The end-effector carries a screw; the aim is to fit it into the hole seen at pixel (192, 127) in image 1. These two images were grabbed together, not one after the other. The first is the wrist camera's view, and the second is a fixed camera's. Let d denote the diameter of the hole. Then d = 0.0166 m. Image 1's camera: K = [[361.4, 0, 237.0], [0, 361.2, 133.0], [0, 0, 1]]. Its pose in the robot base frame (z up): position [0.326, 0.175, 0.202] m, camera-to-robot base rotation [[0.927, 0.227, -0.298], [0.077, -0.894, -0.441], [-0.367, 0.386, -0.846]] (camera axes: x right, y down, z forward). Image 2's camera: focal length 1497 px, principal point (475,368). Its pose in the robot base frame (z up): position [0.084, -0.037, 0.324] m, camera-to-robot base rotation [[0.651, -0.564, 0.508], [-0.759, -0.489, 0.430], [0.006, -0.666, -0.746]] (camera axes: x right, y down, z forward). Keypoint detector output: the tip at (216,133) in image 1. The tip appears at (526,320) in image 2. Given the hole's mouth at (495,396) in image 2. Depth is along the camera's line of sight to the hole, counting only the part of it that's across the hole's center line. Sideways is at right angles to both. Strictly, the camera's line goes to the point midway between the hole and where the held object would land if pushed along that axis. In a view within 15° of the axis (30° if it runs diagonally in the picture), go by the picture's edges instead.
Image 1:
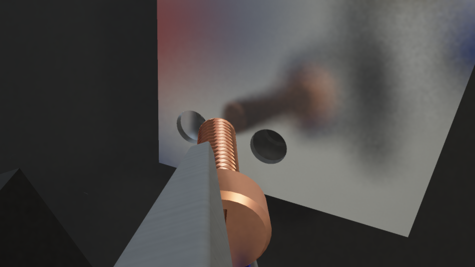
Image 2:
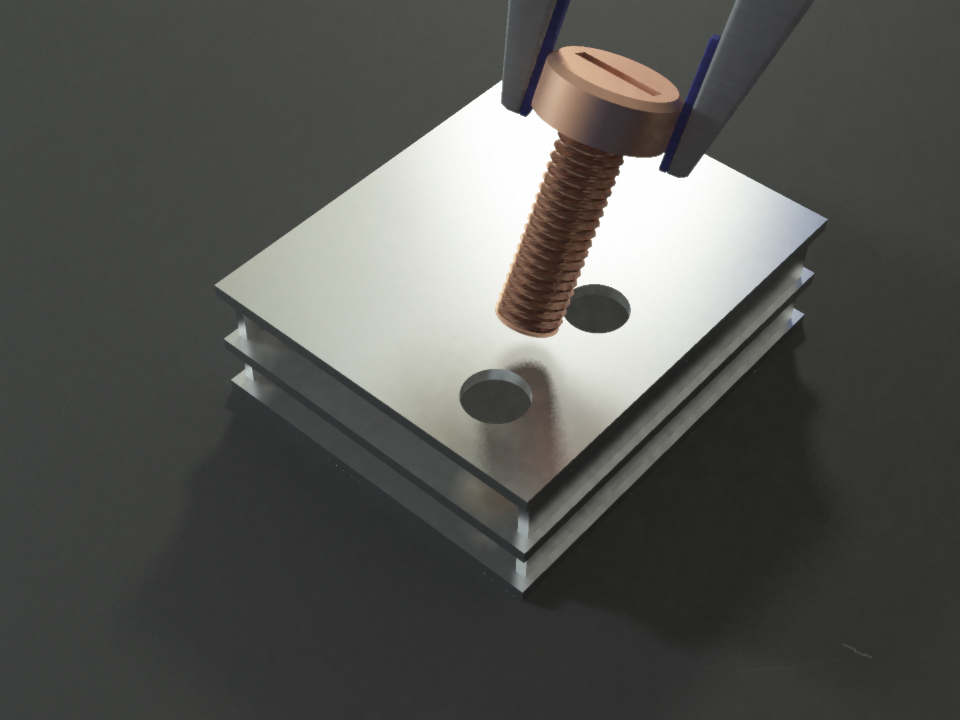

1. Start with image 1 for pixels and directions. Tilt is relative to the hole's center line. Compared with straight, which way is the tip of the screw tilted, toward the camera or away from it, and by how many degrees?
Away from the camera, 15.8°

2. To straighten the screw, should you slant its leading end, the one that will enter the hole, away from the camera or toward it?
toward

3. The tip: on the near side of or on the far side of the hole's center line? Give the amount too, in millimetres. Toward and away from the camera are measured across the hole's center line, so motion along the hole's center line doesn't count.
14.1 mm to the near side

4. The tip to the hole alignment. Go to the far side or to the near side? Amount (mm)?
14.1 mm to the far side

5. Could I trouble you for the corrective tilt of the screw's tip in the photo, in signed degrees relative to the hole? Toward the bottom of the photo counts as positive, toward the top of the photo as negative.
+19.4°
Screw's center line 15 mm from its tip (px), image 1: (216,151)
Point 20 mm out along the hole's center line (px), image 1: (169,145)
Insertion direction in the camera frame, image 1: [0.37, -0.39, 0.85]
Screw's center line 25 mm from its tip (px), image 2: (561,225)
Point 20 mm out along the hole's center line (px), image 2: (497,335)
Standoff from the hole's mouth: 8.7 mm
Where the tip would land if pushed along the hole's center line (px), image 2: (525,346)
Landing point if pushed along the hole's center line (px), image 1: (224,126)
